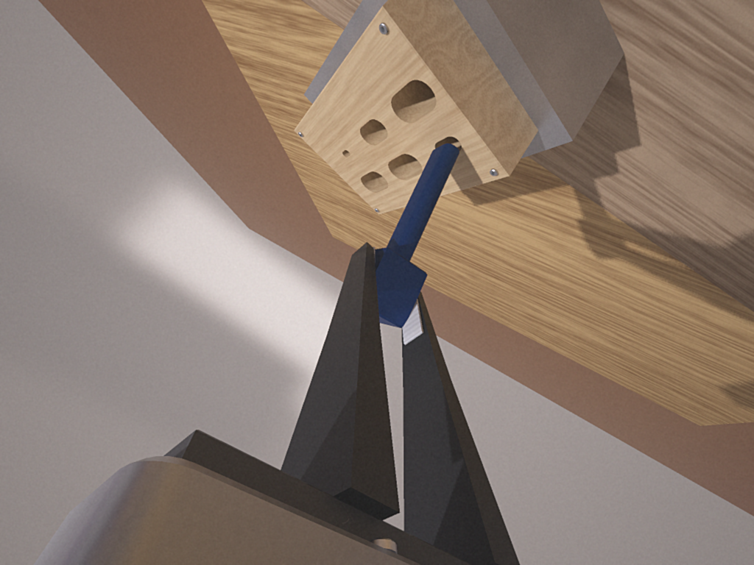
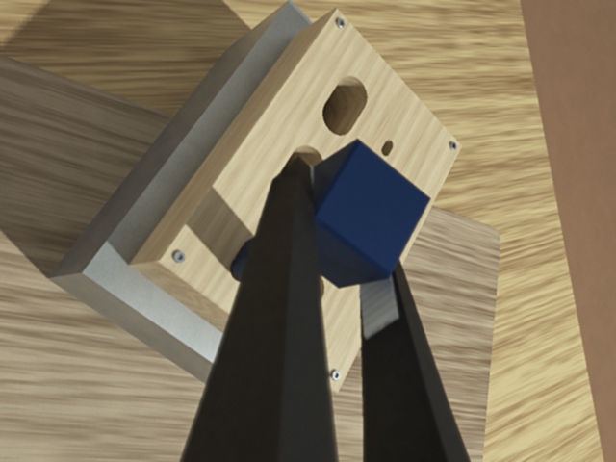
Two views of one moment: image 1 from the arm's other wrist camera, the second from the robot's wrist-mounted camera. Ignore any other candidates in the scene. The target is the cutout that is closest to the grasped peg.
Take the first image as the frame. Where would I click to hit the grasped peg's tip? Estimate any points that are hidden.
(445, 152)
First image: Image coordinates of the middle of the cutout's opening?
(447, 146)
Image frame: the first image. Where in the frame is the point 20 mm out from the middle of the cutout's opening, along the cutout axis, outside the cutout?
(428, 174)
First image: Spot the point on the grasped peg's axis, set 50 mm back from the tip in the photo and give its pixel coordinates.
(406, 234)
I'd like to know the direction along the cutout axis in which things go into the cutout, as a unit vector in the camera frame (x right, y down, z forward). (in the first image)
[0.55, -0.79, 0.26]
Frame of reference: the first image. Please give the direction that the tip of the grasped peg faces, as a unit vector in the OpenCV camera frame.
[0.42, -0.88, 0.21]
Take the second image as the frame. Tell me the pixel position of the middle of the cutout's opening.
(247, 260)
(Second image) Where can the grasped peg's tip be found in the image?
(250, 258)
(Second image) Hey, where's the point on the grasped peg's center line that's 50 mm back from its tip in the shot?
(303, 236)
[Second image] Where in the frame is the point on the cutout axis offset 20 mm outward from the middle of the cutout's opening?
(273, 257)
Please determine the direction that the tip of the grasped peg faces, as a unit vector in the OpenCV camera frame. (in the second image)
[-0.42, 0.18, 0.89]
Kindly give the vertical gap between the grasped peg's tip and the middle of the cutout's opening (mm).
3.5 mm
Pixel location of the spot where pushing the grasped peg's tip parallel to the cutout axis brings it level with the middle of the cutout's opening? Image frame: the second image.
(245, 259)
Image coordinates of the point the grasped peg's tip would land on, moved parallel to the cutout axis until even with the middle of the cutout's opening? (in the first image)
(448, 148)
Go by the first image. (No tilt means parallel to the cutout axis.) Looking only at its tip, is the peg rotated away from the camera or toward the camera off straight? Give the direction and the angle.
Toward the camera, 2°
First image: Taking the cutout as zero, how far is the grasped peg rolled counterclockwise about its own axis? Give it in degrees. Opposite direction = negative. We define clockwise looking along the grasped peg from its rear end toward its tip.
0
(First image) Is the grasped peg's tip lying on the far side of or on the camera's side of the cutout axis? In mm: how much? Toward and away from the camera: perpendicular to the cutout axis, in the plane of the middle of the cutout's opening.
far side, 0.3 mm
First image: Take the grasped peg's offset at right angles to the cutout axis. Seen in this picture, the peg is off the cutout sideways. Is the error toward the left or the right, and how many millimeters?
Toward the right, 0.7 mm
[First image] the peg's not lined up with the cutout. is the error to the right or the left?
to the right
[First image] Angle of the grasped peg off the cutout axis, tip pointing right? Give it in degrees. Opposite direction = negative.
-9
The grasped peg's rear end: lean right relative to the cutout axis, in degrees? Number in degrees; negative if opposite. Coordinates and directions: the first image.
9
